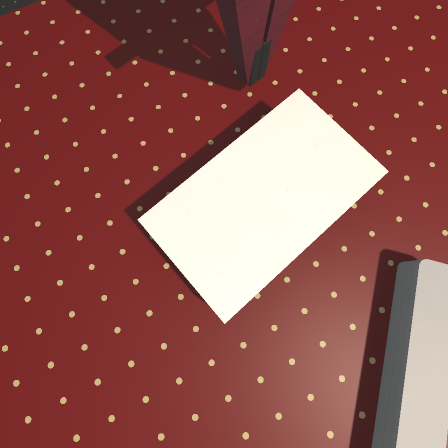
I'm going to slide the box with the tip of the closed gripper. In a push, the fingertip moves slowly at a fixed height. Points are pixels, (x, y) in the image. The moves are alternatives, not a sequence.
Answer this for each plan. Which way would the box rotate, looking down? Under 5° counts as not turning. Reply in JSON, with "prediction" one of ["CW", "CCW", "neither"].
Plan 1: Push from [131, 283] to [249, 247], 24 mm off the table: {"prediction": "CCW"}
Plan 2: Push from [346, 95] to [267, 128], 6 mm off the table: {"prediction": "CCW"}
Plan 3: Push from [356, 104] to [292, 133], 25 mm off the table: {"prediction": "CCW"}
